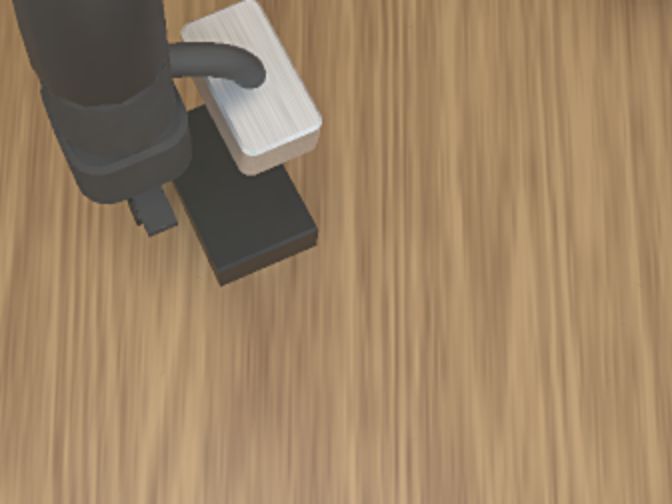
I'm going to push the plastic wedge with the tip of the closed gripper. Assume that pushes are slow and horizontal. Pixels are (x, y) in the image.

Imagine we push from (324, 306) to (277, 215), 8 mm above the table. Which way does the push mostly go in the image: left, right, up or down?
up

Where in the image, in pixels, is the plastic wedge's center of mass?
(240, 202)

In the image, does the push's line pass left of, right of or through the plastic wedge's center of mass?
Right of it

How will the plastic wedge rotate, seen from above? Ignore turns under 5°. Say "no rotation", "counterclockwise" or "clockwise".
counterclockwise
